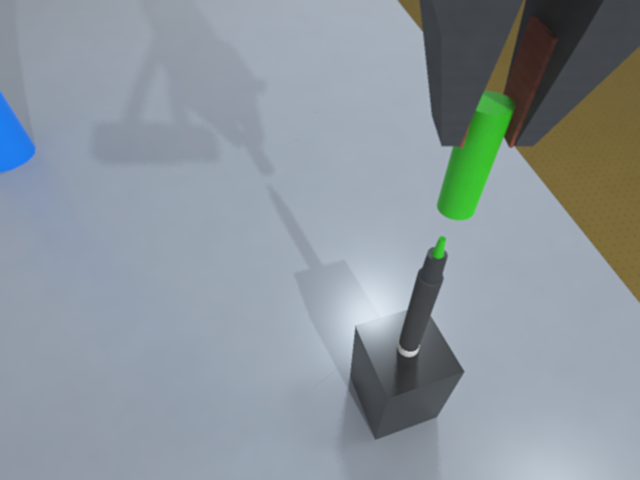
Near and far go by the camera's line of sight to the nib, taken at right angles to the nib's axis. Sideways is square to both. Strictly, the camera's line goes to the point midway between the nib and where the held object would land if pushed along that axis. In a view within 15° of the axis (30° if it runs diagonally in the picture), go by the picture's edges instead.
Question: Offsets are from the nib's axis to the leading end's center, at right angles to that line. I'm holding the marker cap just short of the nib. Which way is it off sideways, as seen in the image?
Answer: Right.
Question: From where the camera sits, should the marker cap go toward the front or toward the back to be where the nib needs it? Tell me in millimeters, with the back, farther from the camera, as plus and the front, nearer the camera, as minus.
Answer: -7 mm
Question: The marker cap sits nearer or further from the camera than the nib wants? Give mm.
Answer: Further, 7 mm.
